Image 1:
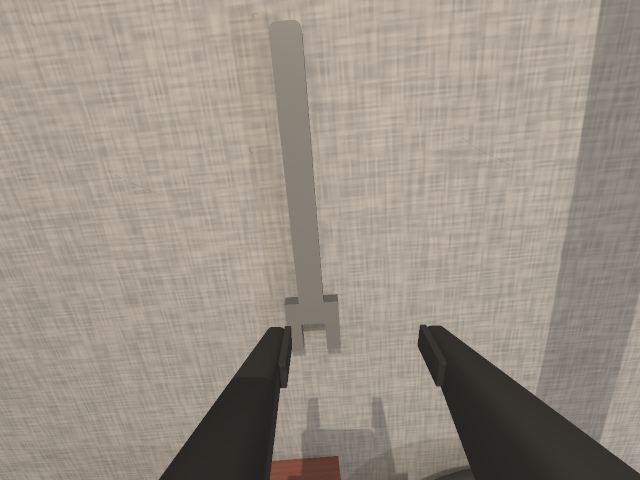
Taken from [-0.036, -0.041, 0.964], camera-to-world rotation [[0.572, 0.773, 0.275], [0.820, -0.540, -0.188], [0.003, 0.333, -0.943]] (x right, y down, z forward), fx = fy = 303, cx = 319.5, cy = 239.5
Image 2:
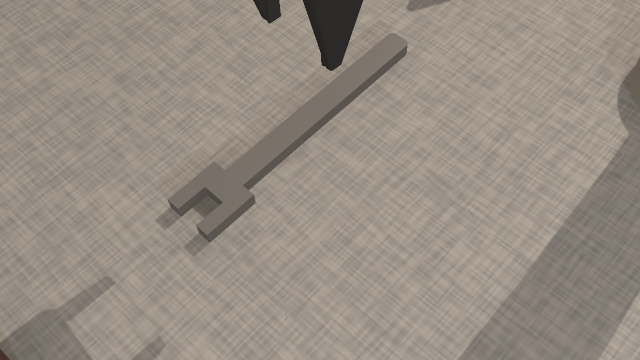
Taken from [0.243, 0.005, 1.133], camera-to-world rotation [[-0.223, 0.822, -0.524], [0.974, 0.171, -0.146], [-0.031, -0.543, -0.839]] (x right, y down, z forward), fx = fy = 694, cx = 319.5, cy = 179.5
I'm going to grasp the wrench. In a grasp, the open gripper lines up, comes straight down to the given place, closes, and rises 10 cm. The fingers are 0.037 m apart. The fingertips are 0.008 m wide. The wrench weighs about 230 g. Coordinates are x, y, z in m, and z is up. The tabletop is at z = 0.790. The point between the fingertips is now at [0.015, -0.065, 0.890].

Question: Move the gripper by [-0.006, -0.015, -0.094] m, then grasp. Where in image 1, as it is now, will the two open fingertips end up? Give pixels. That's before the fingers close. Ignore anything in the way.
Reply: [277, 240] and [340, 239]

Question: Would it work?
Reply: Yes.
